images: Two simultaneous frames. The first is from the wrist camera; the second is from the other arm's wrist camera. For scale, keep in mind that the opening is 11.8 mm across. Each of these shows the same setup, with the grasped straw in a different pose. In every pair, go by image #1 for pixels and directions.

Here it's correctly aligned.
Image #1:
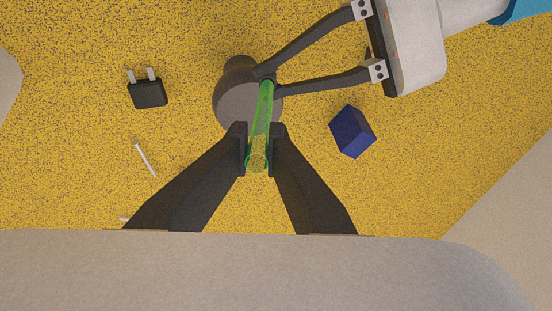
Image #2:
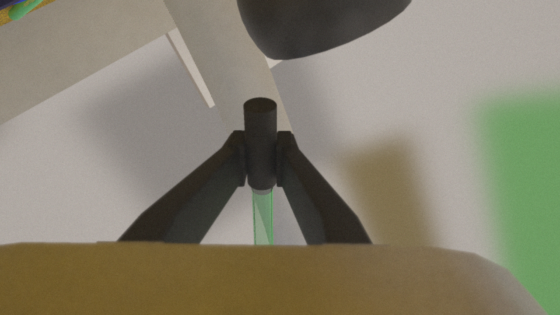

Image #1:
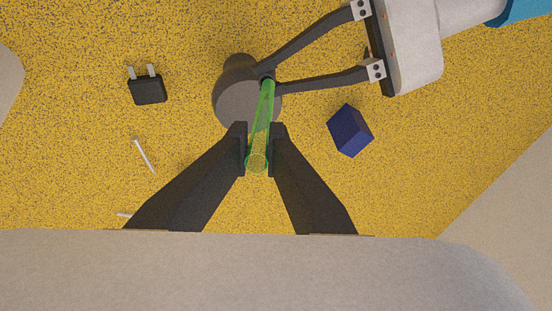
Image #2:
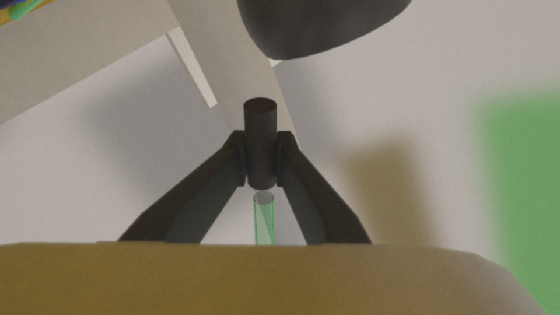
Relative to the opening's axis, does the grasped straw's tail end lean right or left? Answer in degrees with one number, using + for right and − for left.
-0.4

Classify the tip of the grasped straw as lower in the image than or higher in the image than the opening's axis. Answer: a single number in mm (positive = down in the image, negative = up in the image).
0.1

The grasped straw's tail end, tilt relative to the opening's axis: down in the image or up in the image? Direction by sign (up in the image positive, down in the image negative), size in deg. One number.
-0.3
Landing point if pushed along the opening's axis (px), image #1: [268, 82]
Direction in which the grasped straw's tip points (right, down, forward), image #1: [0.02, -0.40, 0.92]
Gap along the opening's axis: 9.8 mm

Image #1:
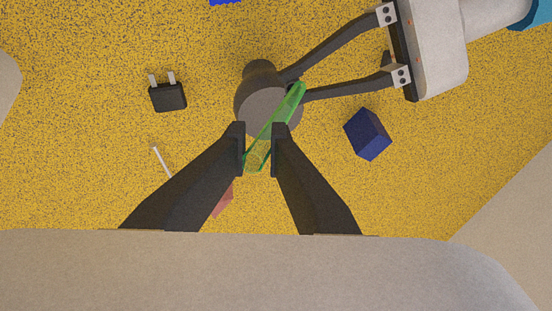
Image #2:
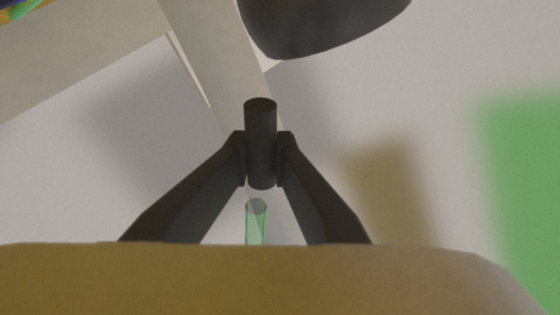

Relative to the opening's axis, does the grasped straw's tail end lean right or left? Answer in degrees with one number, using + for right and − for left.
-10.9

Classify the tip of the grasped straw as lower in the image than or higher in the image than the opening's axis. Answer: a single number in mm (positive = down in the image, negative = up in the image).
-5.1

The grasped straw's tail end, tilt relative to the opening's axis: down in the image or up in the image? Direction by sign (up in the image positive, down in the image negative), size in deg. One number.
0.1
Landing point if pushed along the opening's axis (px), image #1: [299, 84]
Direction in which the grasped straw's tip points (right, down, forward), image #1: [0.20, -0.39, 0.90]
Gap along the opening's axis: 11.2 mm

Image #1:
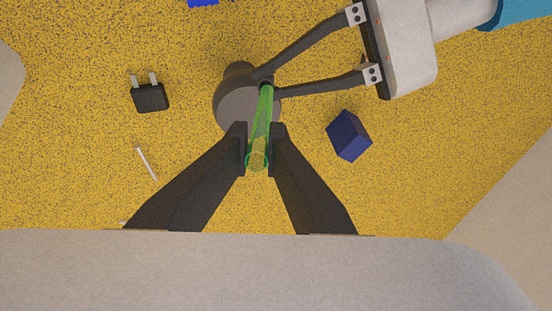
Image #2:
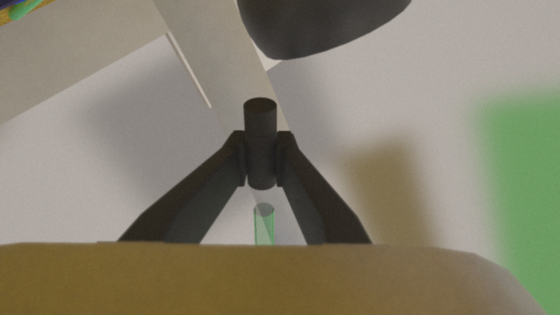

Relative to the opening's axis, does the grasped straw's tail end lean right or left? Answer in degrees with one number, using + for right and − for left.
0.0

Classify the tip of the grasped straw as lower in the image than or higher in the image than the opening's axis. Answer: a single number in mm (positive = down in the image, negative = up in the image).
-0.1

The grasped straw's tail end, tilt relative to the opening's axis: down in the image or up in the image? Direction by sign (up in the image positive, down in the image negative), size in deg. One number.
0.0
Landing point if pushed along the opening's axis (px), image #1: [267, 86]
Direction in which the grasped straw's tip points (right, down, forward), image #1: [0.01, -0.37, 0.93]
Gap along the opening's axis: 17.9 mm

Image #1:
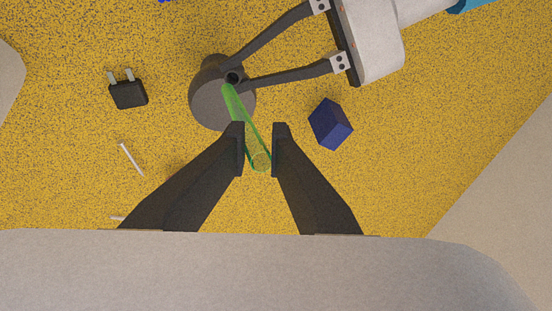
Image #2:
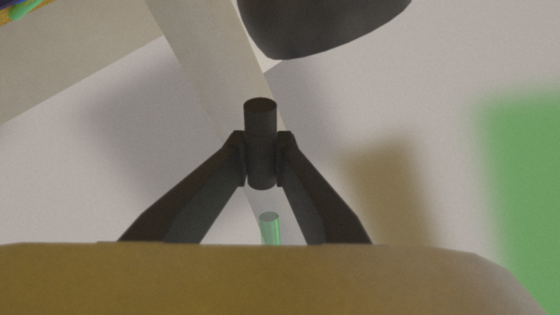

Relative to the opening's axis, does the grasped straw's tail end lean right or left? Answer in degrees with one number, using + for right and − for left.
13.2

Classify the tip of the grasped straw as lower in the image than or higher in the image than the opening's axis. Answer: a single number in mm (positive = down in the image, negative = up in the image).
3.7

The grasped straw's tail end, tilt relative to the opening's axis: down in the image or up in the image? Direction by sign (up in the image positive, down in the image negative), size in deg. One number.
0.6
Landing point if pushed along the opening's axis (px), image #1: [231, 82]
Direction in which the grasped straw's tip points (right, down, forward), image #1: [-0.22, -0.37, 0.90]
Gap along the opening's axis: 27.4 mm

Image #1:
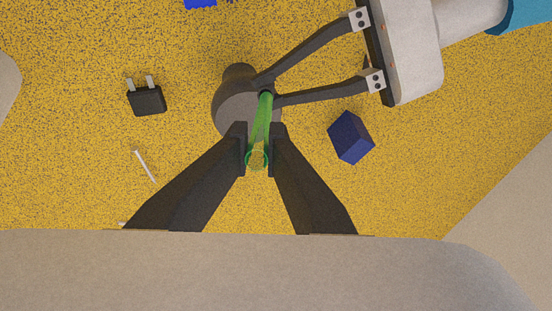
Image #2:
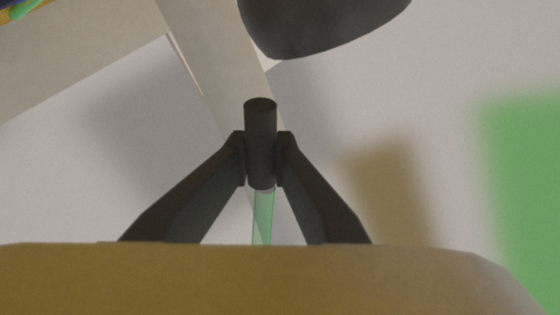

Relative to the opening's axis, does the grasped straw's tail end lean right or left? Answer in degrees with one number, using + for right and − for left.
0.3

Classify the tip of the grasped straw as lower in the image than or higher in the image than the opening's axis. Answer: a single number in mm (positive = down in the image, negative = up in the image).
1.3

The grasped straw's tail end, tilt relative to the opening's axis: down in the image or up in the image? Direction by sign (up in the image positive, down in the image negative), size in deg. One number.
4.4
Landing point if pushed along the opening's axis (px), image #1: [266, 96]
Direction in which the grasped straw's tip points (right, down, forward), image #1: [0.01, -0.33, 0.95]
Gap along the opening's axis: 4.0 mm
